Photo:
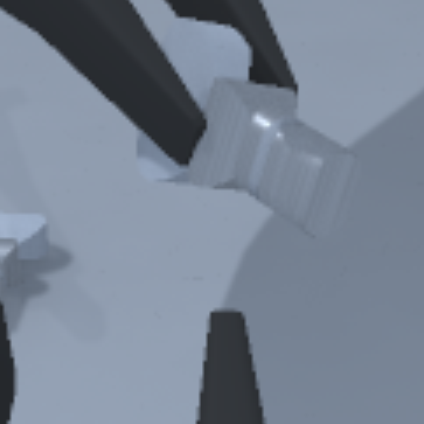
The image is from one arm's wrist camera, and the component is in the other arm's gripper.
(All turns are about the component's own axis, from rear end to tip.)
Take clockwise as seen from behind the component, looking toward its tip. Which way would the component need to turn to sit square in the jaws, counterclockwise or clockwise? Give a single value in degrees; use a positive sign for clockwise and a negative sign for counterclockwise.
23
